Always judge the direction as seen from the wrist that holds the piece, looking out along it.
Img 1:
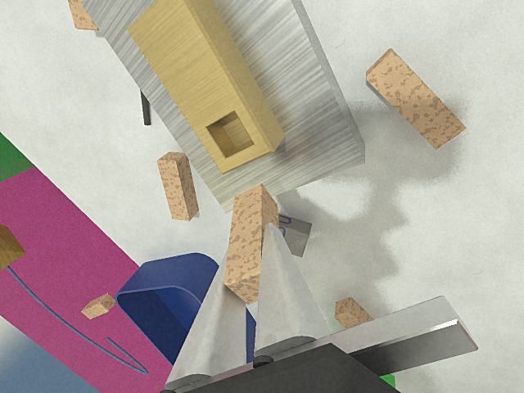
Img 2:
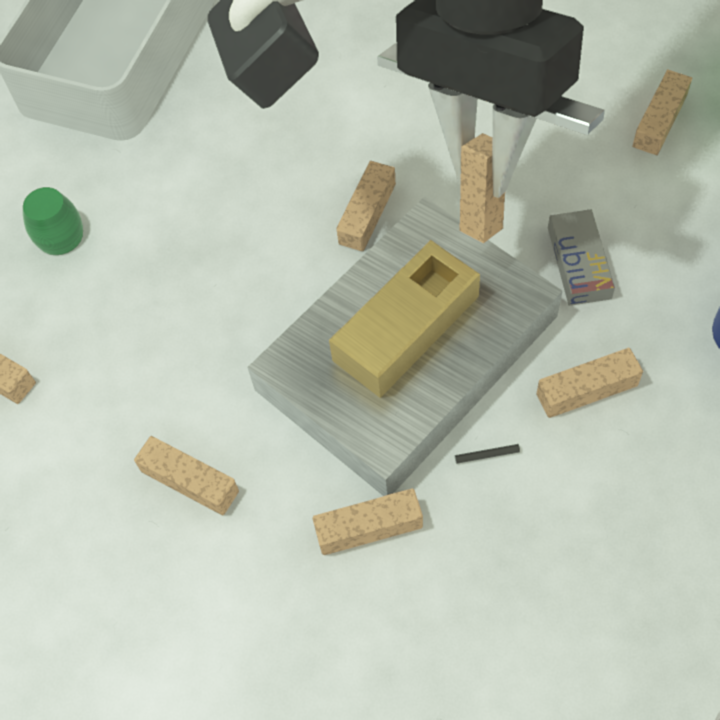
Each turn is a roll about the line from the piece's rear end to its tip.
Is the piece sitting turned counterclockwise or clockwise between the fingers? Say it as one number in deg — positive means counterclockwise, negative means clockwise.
-7.7
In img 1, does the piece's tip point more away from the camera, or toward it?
away
